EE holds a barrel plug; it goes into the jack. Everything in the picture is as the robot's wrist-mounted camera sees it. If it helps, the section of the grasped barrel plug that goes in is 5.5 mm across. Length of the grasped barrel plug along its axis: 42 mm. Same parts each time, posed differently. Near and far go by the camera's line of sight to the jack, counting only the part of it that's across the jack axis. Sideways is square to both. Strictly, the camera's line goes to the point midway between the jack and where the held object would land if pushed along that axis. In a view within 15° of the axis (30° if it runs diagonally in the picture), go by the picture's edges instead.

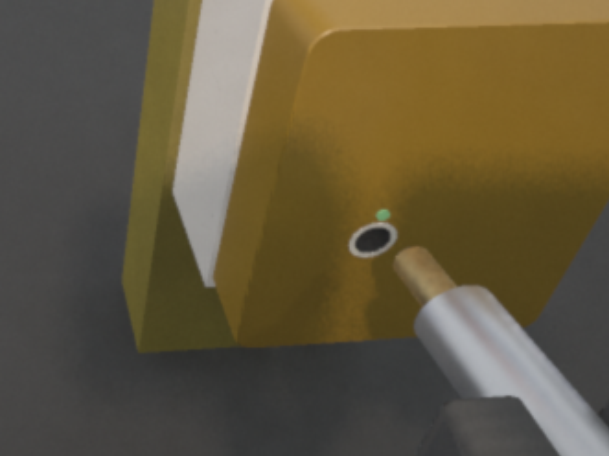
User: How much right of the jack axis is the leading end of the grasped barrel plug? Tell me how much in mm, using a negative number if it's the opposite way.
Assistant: +3.1
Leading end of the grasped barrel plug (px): x=407, y=256
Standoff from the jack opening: 8.0 mm

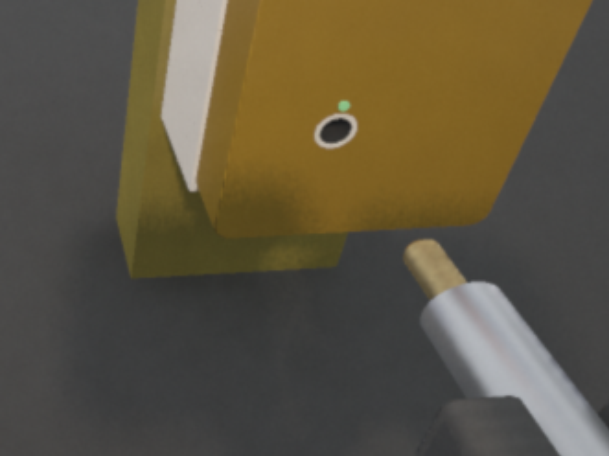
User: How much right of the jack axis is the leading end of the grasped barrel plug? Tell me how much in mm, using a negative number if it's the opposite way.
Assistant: 0.0
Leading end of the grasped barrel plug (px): x=418, y=248
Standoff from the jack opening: 28.4 mm

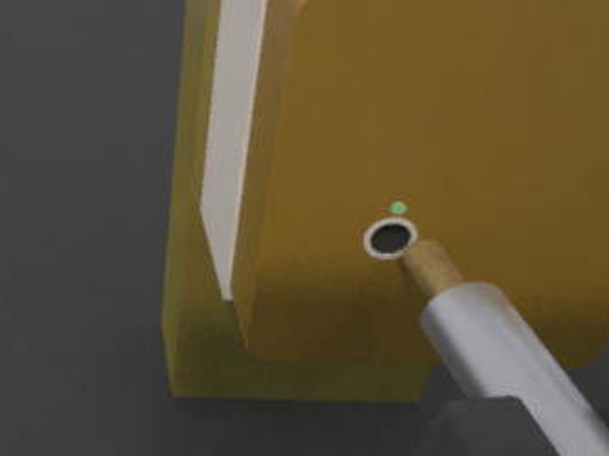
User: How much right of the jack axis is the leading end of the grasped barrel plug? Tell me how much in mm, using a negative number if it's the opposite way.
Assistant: +2.6
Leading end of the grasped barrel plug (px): x=418, y=248
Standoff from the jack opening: 2.2 mm

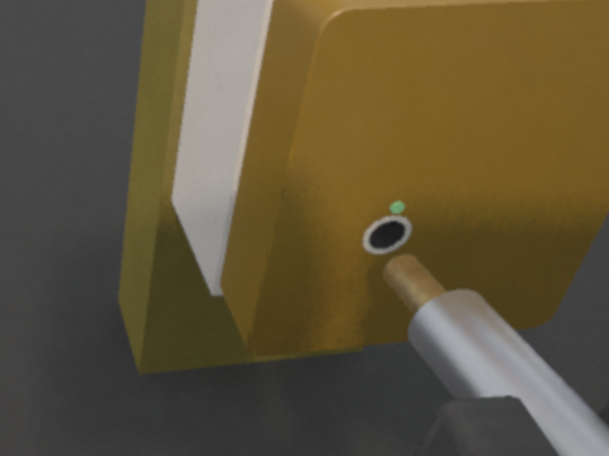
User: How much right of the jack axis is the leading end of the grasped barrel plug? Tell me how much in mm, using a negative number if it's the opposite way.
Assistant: -1.6
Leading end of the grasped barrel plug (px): x=396, y=265
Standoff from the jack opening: 5.7 mm

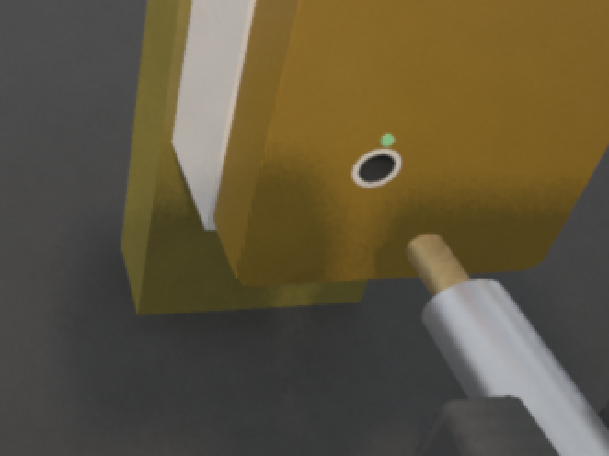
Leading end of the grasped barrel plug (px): x=421, y=242
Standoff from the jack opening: 12.1 mm

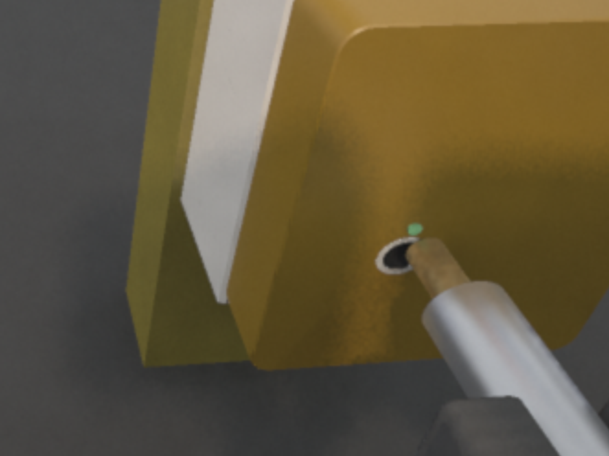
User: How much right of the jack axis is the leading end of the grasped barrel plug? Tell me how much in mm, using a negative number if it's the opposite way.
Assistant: +3.1
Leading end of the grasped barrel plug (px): x=421, y=246
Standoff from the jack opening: 0.2 mm

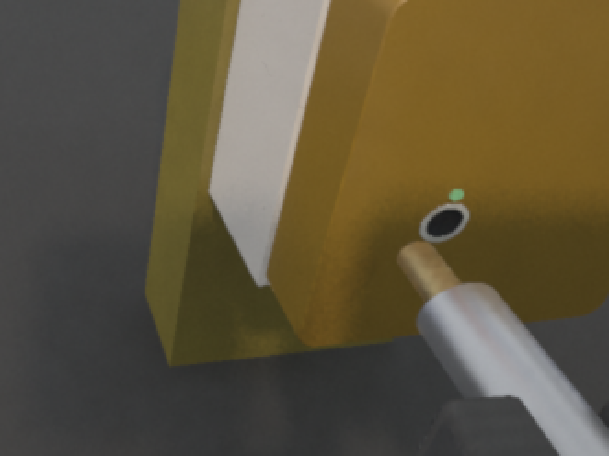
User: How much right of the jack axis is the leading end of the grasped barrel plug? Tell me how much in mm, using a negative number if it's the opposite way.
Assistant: -6.3
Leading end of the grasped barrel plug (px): x=412, y=250
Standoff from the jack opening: 4.5 mm

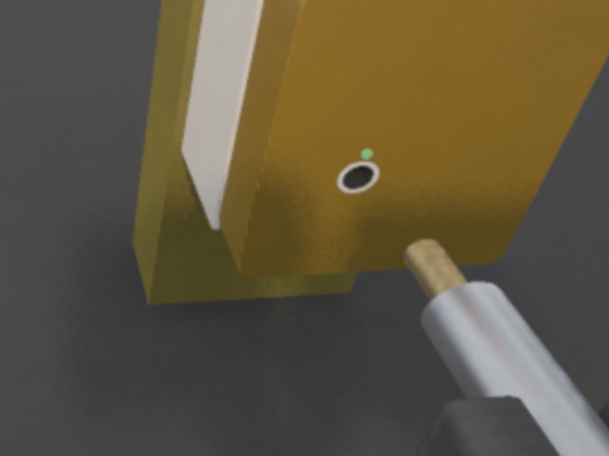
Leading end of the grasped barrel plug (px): x=419, y=248
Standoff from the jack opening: 26.4 mm
